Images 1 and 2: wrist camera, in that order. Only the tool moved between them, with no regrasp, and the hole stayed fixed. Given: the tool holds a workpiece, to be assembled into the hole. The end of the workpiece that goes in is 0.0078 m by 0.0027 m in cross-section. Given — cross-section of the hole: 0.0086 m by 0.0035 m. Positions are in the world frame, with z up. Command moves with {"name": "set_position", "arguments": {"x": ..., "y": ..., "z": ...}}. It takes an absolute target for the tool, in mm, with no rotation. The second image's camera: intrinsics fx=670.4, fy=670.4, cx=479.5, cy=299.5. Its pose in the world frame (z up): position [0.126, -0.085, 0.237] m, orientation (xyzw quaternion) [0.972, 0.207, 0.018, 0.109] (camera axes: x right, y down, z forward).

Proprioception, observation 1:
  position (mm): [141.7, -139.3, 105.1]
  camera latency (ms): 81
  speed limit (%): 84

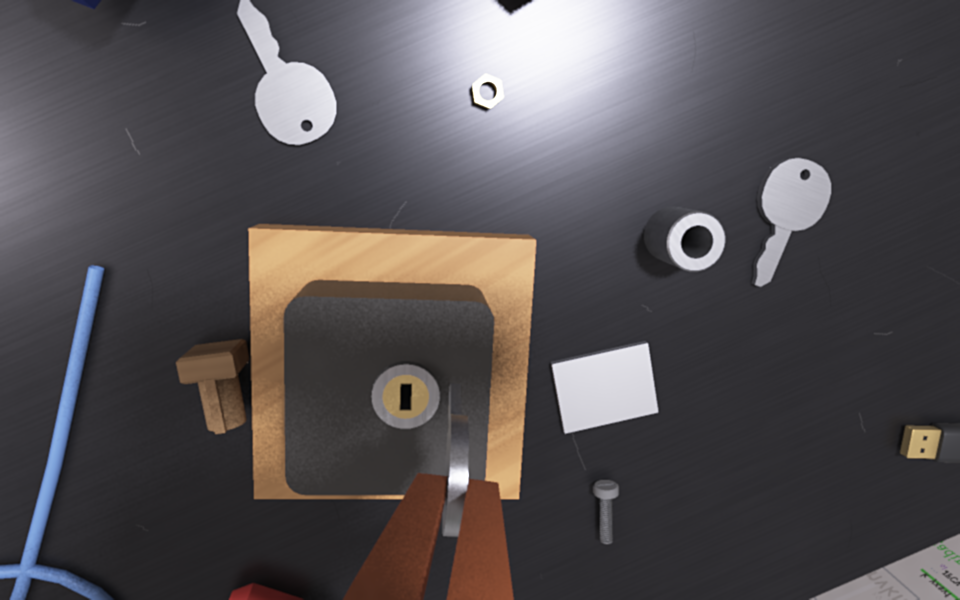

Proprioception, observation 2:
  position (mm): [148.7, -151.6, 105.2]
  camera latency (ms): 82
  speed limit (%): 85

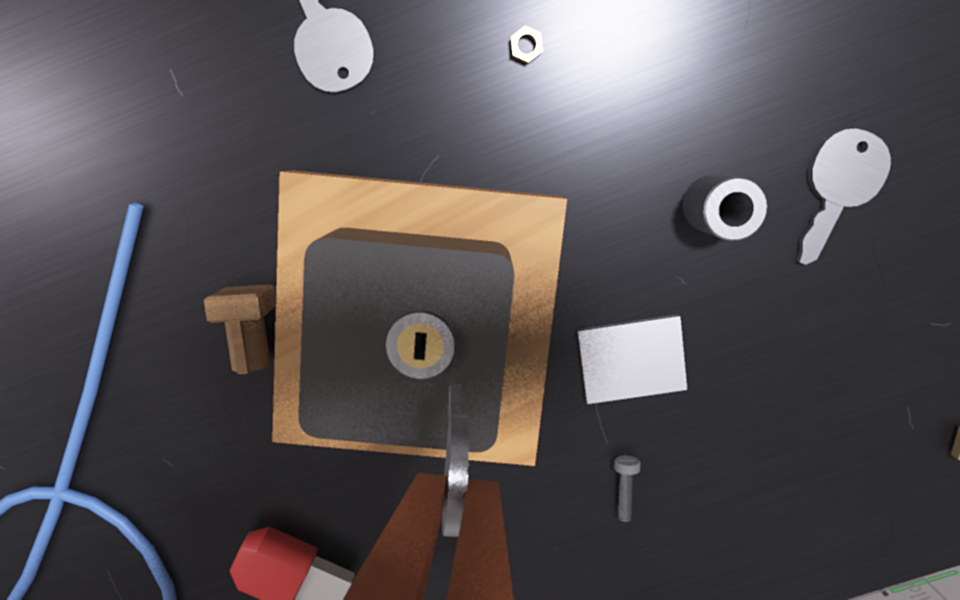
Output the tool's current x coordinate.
148.7 mm
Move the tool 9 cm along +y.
{"name": "set_position", "arguments": {"x": 148.7, "y": -61.6, "z": 105.2}}
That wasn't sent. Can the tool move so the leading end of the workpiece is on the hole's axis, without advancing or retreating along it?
{"name": "set_position", "arguments": {"x": 135.9, "y": -149.8, "z": 105.2}}
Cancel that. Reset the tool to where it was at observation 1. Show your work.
Now at [148.7, -151.6, 105.2]
Move by [-7.0, 12.3, -0.1]
x: 148.7 - 7.0 = 141.7
y: -151.6 + 12.3 = -139.3
z: 105.2 - 0.1 = 105.1
Answer: {"name": "set_position", "arguments": {"x": 141.7, "y": -139.3, "z": 105.1}}
